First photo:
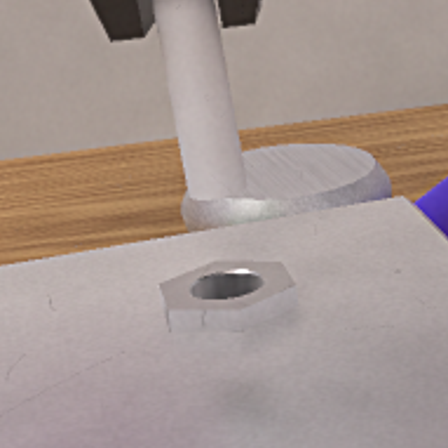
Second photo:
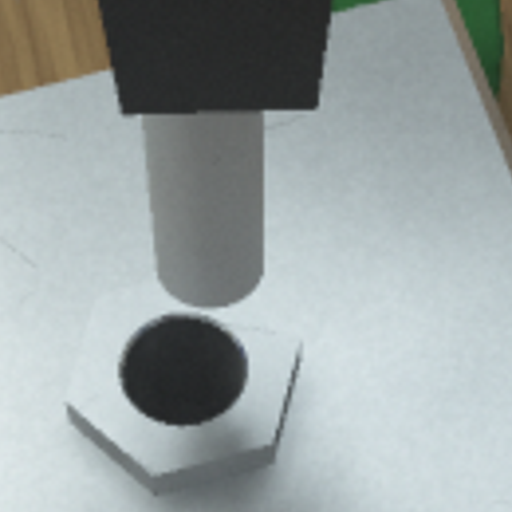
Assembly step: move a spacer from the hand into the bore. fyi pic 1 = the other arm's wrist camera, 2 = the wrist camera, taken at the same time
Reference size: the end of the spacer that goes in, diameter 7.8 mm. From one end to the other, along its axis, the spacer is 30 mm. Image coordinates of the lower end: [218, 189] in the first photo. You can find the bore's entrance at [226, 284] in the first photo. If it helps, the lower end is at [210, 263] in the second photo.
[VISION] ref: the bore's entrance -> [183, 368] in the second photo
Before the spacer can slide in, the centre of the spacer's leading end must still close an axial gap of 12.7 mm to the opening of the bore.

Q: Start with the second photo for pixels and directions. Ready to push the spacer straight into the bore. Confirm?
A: Not yet. Tilt the spacer's rear end 3 degrees toward the viewer, pivoting on its lower end. Move the spacer 2.5 mm to the left. Then slide it straight in.
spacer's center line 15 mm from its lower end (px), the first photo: [198, 82]
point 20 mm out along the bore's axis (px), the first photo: [210, 142]
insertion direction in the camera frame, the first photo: [0.05, 0.96, 0.27]
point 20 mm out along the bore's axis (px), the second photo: [169, 193]
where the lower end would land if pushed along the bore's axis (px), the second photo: [215, 367]
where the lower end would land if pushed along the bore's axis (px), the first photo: [228, 277]
